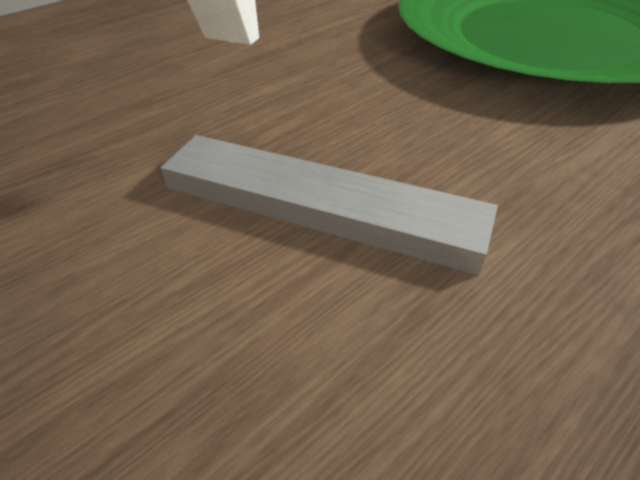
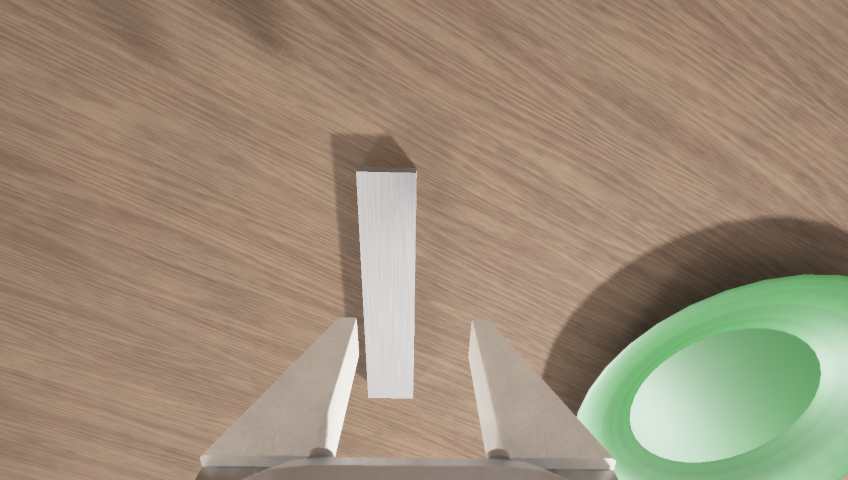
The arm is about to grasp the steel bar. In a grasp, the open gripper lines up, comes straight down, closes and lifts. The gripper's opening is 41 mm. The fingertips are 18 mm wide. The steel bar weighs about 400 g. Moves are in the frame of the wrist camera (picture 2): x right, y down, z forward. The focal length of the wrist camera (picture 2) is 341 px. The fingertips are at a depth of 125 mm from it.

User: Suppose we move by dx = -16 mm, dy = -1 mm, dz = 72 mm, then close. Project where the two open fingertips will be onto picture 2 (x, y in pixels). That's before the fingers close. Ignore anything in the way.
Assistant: (354, 299) and (425, 300)

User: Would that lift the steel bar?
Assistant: Yes

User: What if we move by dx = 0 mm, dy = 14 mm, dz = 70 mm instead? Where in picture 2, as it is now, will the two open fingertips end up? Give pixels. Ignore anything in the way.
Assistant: (381, 325) and (453, 327)

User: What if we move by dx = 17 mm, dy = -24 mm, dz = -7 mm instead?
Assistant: (404, 272) and (522, 274)
